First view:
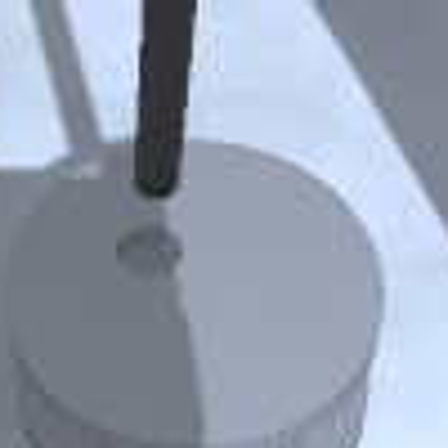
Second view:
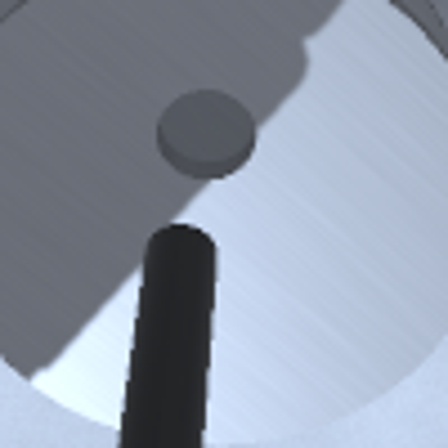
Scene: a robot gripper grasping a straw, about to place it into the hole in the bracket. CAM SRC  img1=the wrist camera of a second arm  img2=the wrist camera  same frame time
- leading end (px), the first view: [156, 180]
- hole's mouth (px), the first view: [149, 250]
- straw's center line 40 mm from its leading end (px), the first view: [167, 34]
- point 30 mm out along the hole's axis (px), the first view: [145, 150]
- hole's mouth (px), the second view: [206, 135]
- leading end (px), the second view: [181, 254]
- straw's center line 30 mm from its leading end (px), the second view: [165, 402]
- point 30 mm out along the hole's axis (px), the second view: [201, 226]
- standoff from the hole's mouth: 27.3 mm
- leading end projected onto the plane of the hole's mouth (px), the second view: [188, 169]
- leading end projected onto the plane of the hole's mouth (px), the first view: [159, 271]
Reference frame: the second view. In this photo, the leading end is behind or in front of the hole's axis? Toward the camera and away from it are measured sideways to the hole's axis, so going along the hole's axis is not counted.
behind
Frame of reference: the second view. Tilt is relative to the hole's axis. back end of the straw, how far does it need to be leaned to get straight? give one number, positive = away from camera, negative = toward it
-6°
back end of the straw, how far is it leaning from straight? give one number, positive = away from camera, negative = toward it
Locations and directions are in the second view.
+6°
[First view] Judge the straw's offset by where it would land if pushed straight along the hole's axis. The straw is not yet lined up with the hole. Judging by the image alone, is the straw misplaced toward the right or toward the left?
Toward the right
